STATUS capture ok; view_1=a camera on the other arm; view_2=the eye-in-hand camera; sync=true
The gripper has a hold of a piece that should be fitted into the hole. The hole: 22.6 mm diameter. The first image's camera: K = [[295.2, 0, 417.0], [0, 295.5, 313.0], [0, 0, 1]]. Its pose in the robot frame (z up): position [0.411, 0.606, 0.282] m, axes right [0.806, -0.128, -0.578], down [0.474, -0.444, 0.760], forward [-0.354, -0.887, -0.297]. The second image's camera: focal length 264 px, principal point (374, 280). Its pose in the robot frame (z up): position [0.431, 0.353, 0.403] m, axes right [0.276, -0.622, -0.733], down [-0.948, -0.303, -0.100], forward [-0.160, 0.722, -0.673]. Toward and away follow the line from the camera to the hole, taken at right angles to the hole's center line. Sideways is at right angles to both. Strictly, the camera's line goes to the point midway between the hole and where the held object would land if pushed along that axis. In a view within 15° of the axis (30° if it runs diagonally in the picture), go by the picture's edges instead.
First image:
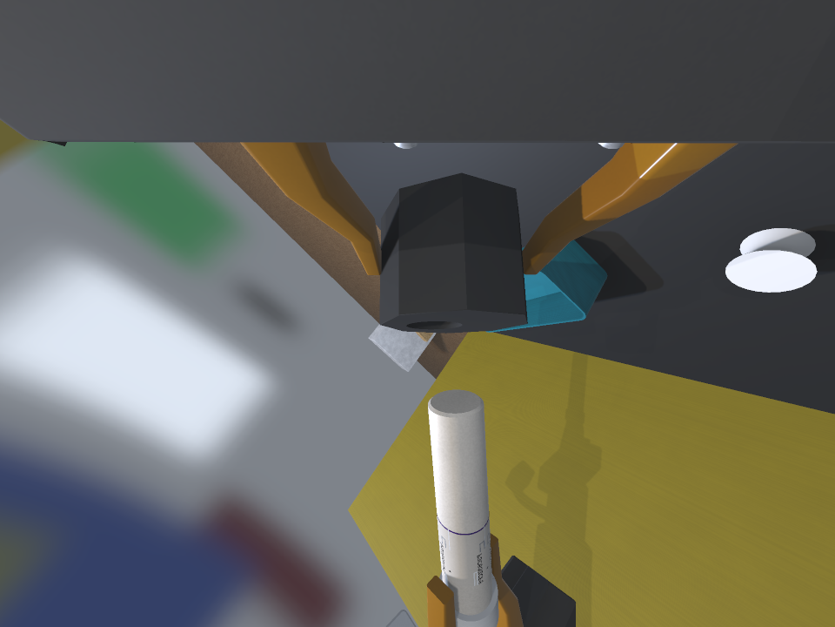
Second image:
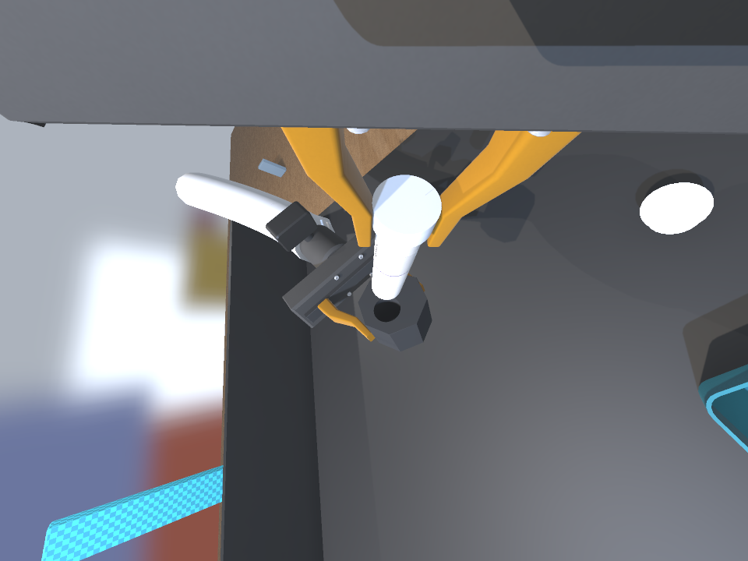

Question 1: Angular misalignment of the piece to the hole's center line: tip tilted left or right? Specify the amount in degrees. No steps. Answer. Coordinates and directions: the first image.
3° left
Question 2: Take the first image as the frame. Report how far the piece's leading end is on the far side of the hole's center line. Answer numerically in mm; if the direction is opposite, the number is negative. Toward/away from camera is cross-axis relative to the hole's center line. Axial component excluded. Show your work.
The first image: tip at (455, 400), hole at (434, 325)
The second image: tip at (386, 285), hole at (386, 309)
Let g be the gap along the axis, d the offset away from the first image's camera, and s the offset to the right in the first image
s ≈ 7.7 mm
In the first image it looks 29.5 mm out along the axis: 0.99 g + 0.14 d = 29.5
In the second image it looks 15.1 mm out along the axis: 0.47 g - 0.82 d + 0.33 s = 15.1
Solving: g = 29.6 mm, d = 1.6 mm
Final answer: 1.6
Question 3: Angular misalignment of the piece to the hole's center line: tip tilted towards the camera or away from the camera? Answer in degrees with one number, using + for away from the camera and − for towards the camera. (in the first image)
-21
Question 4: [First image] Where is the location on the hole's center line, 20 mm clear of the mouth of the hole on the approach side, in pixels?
(435, 375)
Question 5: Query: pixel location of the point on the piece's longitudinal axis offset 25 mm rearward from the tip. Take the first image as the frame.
(459, 457)
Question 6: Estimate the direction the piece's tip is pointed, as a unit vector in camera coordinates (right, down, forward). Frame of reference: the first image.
[-0.08, -0.98, -0.18]
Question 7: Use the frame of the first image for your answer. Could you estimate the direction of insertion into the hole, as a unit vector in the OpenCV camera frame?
[-0.01, -0.98, 0.19]
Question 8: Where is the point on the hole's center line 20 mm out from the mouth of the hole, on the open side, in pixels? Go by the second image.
(381, 298)
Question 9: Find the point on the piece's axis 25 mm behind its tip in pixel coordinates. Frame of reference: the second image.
(389, 273)
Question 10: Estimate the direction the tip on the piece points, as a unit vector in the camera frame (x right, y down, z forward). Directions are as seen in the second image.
[-0.03, 0.33, 0.94]
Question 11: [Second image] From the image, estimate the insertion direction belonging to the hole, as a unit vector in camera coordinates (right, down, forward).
[0.27, 0.51, 0.82]
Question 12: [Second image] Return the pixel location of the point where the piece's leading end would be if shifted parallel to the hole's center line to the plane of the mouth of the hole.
(394, 303)
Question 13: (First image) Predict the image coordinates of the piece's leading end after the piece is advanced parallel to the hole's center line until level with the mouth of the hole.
(453, 325)
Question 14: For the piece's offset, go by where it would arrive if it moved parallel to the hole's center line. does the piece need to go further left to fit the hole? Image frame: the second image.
yes
